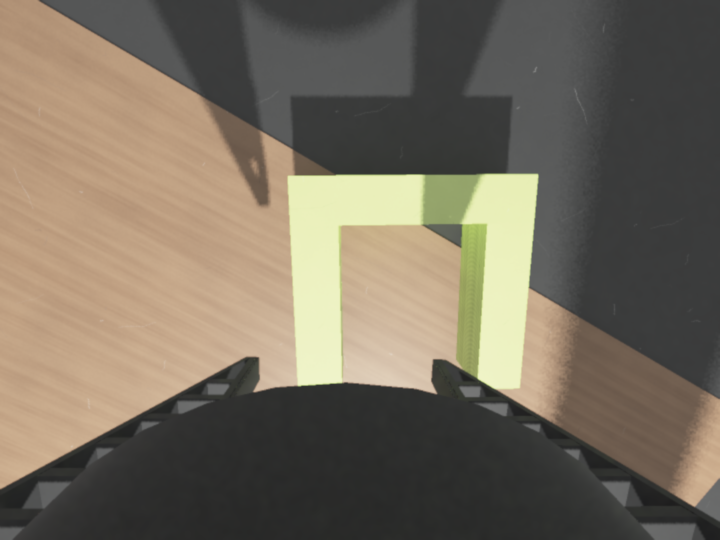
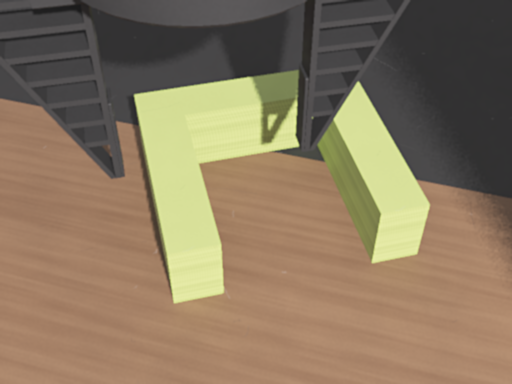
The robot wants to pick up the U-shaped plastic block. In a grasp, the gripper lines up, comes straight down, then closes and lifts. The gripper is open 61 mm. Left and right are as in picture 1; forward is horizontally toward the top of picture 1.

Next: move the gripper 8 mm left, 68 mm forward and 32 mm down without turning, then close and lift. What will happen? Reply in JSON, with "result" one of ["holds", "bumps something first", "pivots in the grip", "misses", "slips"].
{"result": "bumps something first"}

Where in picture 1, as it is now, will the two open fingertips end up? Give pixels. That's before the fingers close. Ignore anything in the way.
(251, 178) and (398, 183)

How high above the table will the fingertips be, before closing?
18 mm

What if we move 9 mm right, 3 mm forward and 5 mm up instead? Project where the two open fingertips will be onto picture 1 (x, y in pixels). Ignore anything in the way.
(281, 367) and (460, 369)
